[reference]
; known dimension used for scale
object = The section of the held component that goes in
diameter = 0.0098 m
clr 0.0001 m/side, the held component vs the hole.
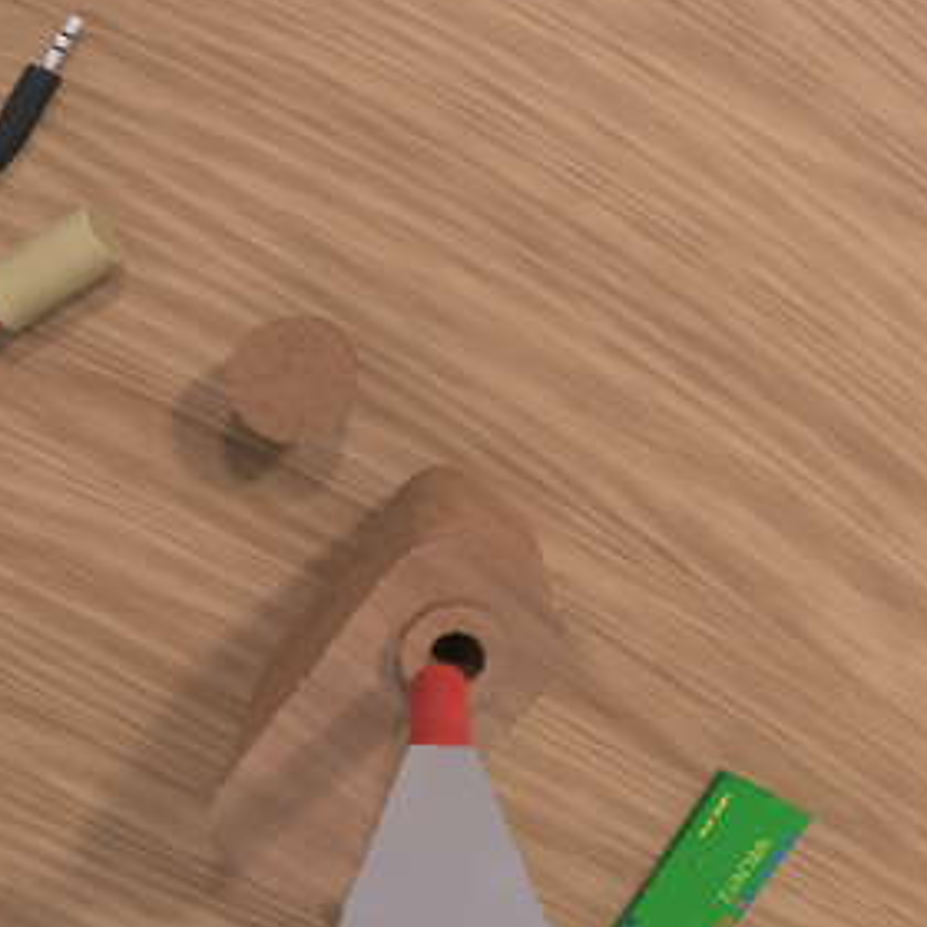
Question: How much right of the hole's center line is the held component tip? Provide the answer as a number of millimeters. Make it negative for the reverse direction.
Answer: -3.0
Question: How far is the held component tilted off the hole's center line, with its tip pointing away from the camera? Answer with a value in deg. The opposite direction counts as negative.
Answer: -0.5
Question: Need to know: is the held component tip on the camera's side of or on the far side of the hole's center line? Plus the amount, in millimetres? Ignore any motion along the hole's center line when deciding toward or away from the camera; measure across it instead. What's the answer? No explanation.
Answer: 2.6 mm to the far side
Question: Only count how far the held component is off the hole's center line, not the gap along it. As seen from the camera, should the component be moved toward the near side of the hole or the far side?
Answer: near
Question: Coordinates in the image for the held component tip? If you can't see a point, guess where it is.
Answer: (439, 687)
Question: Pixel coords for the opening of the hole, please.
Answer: (455, 660)
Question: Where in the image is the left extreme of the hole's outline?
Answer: (427, 661)
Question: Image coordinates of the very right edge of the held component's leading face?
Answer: (463, 687)
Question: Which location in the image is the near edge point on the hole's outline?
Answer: (455, 634)
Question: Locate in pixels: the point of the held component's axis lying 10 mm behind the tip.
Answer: (439, 711)
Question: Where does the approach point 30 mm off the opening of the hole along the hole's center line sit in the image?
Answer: (458, 732)
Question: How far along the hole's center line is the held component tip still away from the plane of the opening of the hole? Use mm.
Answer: 6.1 mm
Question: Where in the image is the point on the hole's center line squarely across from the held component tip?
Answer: (456, 673)
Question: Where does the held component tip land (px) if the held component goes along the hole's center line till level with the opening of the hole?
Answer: (439, 674)
